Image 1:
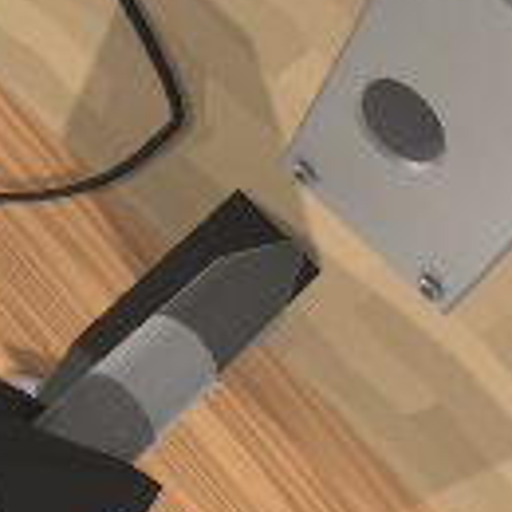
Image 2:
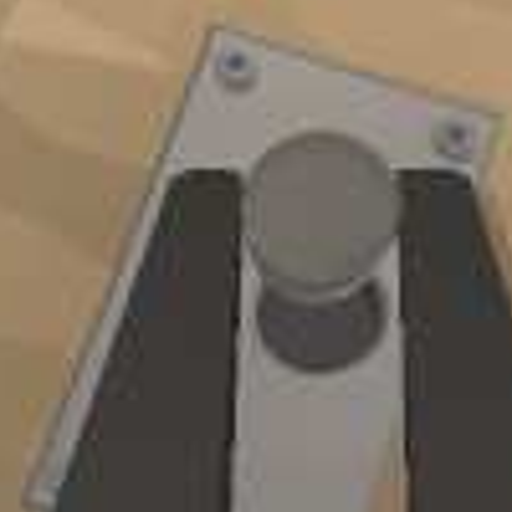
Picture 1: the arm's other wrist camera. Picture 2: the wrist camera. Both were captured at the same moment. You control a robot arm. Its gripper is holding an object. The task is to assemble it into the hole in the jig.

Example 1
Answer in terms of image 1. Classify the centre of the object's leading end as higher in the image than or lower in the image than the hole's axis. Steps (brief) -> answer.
Tip at [295, 248], hole at [398, 124]
Gap along the axis ≈ 29.2 mm
Pushed straight in, it lands at [402, 144]
Its miss has a component of 17.3 px toward the bottom of the picture
Scale that way ≈ 6.2 px/mm
Offset = 17.3 / 6.2 = 2.8 mm
=> Lower

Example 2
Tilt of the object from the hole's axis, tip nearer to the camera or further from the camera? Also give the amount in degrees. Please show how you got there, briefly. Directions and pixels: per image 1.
If it were straight, the object would be seen about 59° from end-on
It's seen about 56° from end-on
Its back end leans 59 - 56 = 3° nearer to the camera, so its tip points further from the camera
=> 3° further

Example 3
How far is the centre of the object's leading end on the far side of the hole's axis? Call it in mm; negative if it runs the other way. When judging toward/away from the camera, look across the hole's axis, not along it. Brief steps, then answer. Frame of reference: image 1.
Tip at [295, 248], hole at [398, 124]
Gap along the axis ≈ 29.2 mm
Pushed straight in, it lands at [402, 144]
Its miss has a component of 10.9 px further from the camera
Scale that way ≈ 3.75 px/mm
Offset = 10.9 / 3.75 = 2.9 mm
=> 2.9
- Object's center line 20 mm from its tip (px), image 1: [211, 325]
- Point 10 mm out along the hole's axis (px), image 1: [363, 158]
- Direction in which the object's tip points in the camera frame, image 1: [0.69, -0.65, 0.33]
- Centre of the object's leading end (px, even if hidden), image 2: [312, 255]
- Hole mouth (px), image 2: [319, 313]
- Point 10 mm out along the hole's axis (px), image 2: [320, 305]
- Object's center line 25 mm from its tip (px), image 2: [315, 236]
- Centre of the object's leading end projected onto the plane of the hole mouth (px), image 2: [309, 284]

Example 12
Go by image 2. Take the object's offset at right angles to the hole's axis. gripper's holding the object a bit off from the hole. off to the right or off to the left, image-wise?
to the left

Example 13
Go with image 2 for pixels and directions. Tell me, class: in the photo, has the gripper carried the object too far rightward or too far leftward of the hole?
It has carried it too far leftward.
